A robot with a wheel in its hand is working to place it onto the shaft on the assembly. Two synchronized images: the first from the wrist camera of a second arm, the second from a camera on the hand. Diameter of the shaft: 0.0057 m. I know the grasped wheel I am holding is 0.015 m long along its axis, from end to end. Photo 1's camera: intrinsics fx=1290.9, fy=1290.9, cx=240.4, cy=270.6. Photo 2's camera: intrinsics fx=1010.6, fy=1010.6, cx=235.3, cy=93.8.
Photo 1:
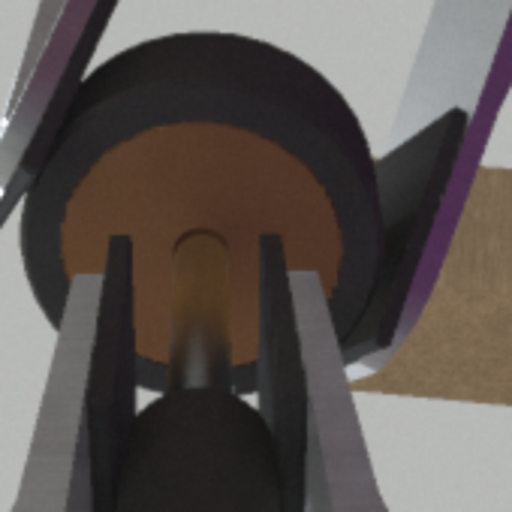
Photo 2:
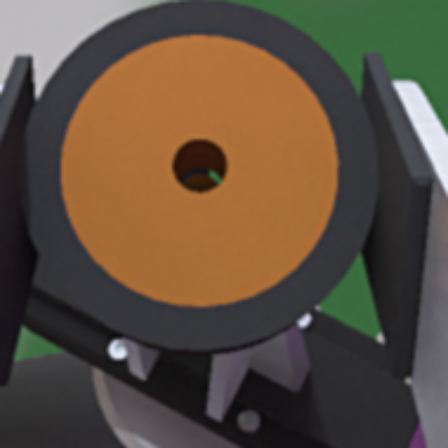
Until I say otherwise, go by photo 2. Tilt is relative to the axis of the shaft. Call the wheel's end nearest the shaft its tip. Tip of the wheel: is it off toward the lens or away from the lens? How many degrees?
Away from the lens, 5°

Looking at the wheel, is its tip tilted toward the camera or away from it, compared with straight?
away

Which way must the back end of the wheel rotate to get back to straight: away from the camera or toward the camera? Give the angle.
Away from the camera, 5°
